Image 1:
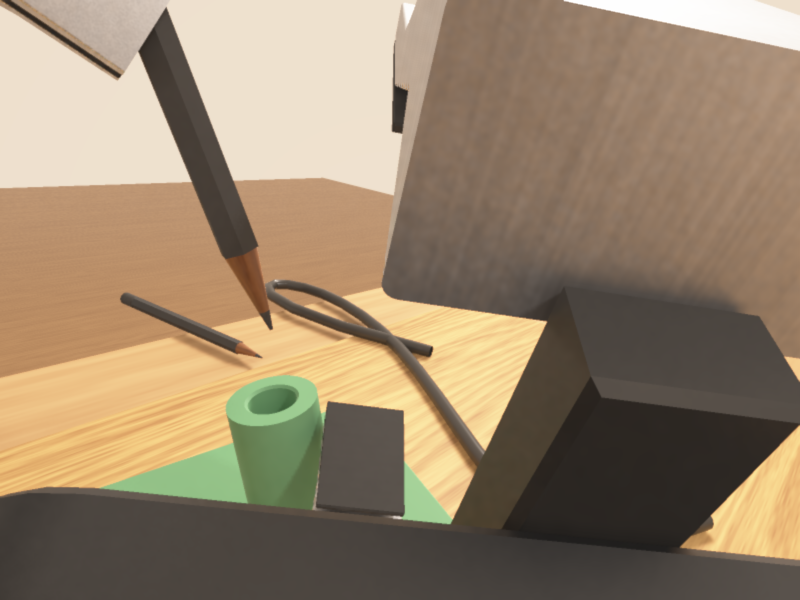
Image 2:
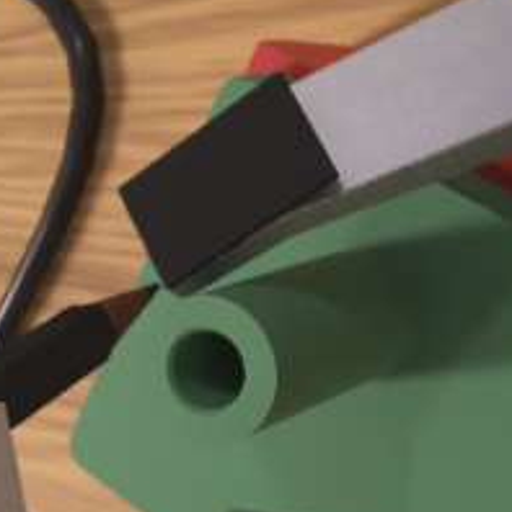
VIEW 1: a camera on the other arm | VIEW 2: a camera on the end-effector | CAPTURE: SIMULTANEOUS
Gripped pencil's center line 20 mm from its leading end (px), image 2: (71, 344)
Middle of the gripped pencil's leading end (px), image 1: (271, 329)
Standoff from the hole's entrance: 26 mm
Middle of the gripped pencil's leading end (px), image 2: (158, 285)
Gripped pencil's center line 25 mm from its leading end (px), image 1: (221, 204)
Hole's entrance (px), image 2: (206, 371)
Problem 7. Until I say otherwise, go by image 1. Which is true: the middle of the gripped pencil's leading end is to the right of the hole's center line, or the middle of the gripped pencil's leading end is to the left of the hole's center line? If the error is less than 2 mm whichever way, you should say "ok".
Right
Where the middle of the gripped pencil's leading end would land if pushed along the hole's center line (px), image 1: (293, 441)
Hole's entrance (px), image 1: (271, 399)
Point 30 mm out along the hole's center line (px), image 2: (75, 420)
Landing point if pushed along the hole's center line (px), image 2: (268, 254)
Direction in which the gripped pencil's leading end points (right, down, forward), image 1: [0.27, 0.89, 0.38]
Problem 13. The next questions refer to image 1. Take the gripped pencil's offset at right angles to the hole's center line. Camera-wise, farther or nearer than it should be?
Nearer
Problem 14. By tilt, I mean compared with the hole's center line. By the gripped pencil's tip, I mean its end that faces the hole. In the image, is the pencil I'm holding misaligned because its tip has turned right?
Yes
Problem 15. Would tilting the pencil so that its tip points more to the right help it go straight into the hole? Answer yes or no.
no
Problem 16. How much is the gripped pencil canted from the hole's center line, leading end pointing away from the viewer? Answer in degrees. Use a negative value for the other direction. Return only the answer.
-4
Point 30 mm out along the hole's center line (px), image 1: (247, 277)
